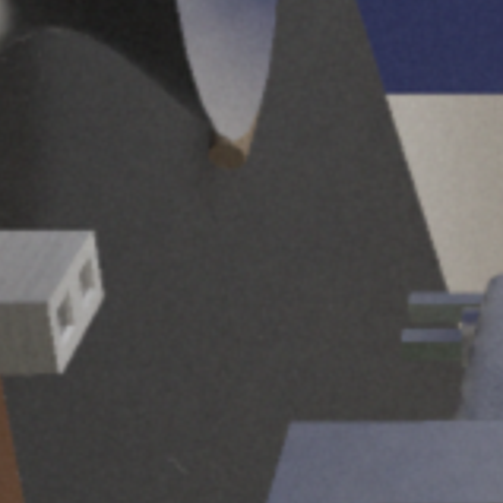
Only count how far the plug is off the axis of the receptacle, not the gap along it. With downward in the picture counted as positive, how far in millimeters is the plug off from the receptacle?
+3.1 mm
